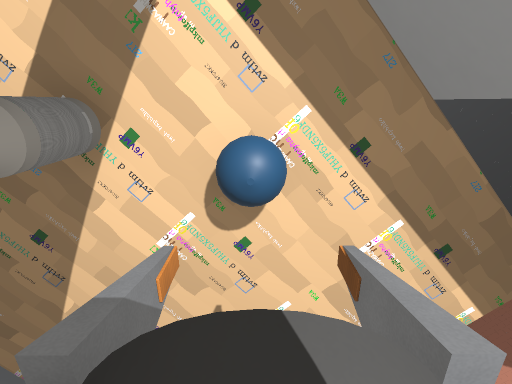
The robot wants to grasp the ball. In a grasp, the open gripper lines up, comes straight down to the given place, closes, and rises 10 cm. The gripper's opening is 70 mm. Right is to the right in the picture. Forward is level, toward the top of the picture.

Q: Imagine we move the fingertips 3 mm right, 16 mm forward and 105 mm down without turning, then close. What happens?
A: The fingers miss it, and close on air.

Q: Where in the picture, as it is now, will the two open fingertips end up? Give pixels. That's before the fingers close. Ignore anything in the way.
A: (217, 165) and (305, 165)

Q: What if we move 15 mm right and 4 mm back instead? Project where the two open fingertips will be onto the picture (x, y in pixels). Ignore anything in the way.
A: (213, 264) and (371, 263)

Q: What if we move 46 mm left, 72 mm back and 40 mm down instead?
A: (136, 315) and (240, 315)

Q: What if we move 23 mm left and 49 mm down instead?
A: (163, 211) and (277, 211)

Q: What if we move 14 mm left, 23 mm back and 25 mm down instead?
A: (169, 266) and (295, 265)

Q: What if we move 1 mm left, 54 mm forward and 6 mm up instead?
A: (157, 132) and (356, 131)

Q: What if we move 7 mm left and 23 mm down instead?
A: (176, 231) and (310, 230)

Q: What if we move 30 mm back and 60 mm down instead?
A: (206, 245) and (308, 244)
